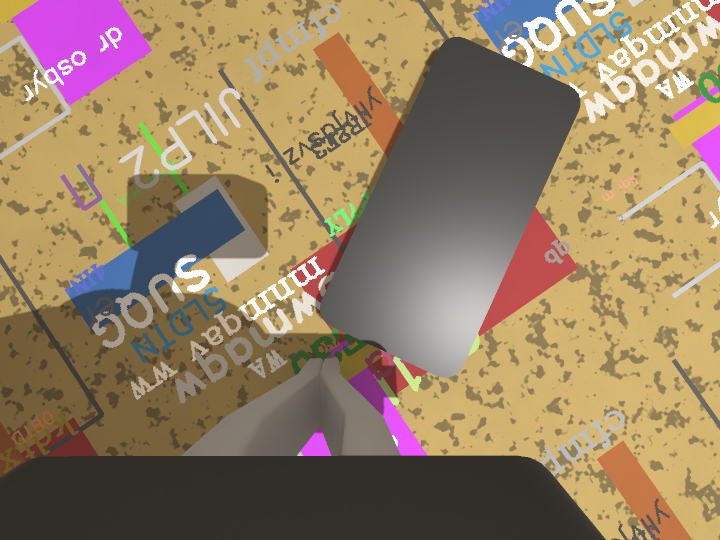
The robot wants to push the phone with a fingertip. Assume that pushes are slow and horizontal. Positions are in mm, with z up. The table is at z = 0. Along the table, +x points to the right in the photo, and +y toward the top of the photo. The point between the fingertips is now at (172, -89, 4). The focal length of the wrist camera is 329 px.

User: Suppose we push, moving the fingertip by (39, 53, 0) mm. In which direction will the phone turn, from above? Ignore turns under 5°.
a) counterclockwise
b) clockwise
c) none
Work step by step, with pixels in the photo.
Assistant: The push goes from (324, 383) to (412, 261).
In the photo, it goes mostly up.
The center of mass is at (448, 206).
The push's line passes through the center of mass.
Pushing up, through the center of mass, slides it with almost no turn.
Answer: c
